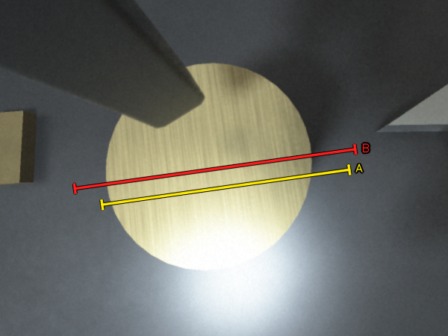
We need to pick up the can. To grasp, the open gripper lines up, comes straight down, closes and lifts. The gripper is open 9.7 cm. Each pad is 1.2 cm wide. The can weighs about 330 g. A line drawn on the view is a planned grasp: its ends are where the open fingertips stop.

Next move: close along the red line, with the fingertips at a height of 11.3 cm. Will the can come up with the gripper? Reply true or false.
true
